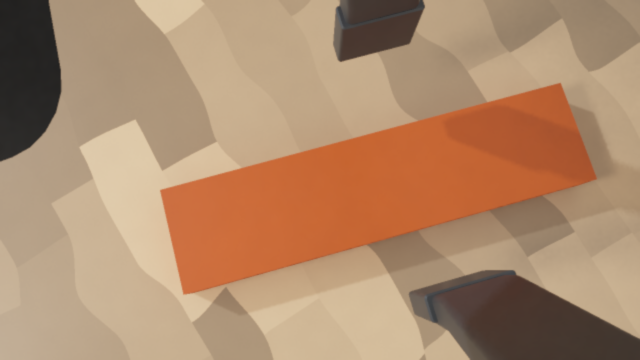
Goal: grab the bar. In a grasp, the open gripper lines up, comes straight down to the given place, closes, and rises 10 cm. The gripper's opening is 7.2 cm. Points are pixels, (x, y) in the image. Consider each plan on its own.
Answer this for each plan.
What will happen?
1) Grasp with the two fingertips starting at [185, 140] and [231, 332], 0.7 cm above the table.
It's held firmly, and lifts cleanly.
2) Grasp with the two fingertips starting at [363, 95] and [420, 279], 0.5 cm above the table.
It's held firmly, and lifts cleanly.
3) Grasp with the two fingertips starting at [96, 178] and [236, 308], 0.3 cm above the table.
It slips out as the fingers close.
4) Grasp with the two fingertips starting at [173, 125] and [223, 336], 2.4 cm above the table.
The fingers miss it, and close on air.
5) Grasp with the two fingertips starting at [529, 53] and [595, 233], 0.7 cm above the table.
It's held firmly, and lifts cleanly.
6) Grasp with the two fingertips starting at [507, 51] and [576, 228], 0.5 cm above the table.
It's held firmly, and lifts cleanly.
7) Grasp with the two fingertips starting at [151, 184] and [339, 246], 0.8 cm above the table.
A finger hits the bar on the way in.
